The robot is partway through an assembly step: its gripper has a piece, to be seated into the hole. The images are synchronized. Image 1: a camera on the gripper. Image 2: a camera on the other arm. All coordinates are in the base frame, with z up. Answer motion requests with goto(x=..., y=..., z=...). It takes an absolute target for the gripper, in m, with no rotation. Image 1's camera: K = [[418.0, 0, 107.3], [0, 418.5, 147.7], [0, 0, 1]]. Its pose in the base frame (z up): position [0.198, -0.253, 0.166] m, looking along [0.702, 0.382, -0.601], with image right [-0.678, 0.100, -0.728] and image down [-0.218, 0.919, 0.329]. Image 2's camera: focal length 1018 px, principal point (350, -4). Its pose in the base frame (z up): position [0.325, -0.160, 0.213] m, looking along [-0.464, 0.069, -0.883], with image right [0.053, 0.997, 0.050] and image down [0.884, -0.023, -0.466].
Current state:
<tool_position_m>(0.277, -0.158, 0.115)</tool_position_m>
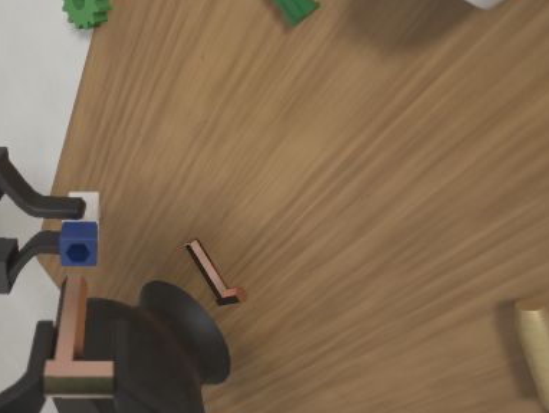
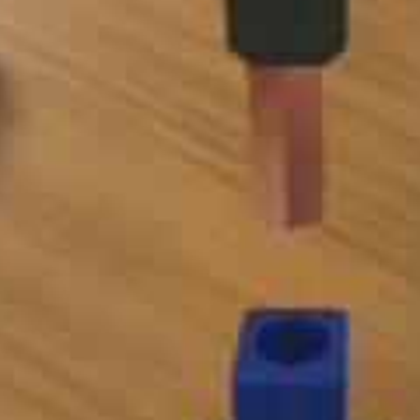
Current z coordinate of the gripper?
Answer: 0.115 m
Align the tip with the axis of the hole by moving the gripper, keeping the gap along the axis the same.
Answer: goto(x=0.277, y=-0.158, z=0.115)
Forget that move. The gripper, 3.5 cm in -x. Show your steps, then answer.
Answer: Now at (0.277, -0.158, 0.115)
Move by (-0.035, 0.000, 0.000)
x: 0.277 - 0.035 = 0.242
y: -0.158 + 0.000 = -0.158
z: 0.115 + 0.000 = 0.115
Answer: goto(x=0.242, y=-0.158, z=0.115)
